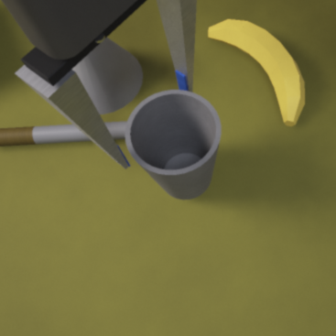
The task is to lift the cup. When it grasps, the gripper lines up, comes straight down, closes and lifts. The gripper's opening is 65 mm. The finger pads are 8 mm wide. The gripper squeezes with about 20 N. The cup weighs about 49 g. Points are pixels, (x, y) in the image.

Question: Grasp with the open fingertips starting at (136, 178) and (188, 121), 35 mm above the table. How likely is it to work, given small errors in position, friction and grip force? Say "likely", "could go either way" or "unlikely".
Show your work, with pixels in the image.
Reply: Way in: clear.
The fingers overlap it by 48 mm from their tips.
Width at the pads: 57 mm
Once gripped, the pads press on it about 20° from head-on.
Weight: about 49 g
Center of mass: (180, 156), 17 mm horizontally from the middle of where it's gripped
The pads can hold that.
Answer: likely
